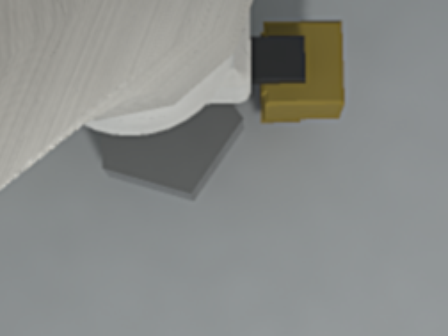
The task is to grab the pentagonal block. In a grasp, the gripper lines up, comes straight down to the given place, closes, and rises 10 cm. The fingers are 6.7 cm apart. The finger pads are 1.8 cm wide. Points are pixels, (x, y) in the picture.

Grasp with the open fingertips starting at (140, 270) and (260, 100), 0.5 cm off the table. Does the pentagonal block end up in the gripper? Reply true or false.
true
